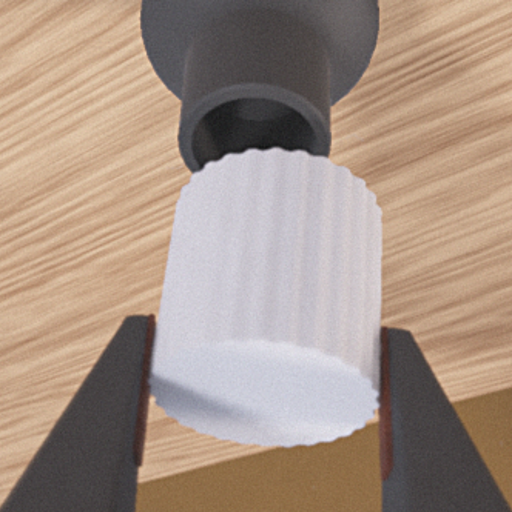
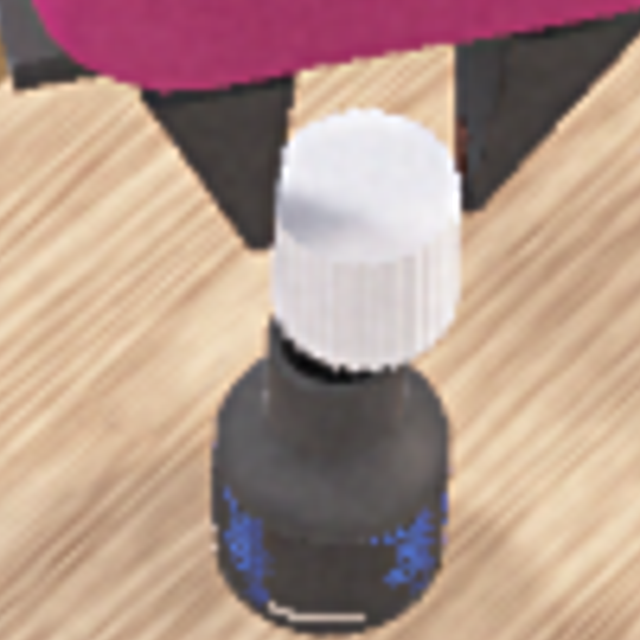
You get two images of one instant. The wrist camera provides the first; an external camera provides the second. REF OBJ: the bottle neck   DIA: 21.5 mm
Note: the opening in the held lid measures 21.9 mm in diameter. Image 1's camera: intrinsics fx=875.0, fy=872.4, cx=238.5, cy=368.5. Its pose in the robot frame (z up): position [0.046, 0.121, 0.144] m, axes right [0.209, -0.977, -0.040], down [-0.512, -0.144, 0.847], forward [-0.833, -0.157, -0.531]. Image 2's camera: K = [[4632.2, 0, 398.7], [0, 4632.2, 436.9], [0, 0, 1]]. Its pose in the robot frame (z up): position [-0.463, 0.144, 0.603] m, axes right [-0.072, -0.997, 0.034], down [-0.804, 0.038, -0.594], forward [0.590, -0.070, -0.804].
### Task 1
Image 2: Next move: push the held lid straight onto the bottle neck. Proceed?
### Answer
Not yet. Tilt the held lid's back end 4° away from the camera, pivoting on its leading end. Shift the held lid 4.0 mm left and 0.7 mm away from the camera. Then push it straight on.
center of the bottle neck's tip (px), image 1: (254, 147)
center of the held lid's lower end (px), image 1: (278, 220)
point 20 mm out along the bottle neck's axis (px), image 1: (249, 258)
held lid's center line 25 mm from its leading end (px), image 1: (263, 384)
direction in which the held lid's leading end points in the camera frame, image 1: [0.09, -0.87, 0.48]
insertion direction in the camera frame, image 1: [0.04, -0.85, 0.53]
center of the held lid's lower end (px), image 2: (365, 293)
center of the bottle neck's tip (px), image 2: (336, 337)
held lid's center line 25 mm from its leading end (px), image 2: (364, 194)
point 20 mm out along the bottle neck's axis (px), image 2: (339, 253)
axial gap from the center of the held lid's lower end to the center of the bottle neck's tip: 11.8 mm
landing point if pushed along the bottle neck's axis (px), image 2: (363, 341)
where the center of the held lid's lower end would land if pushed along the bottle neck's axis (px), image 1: (279, 157)

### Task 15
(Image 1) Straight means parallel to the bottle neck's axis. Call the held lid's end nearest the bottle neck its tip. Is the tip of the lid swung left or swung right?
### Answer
It's swung right.

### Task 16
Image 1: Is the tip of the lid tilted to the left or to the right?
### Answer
The tip is tilted to the right.
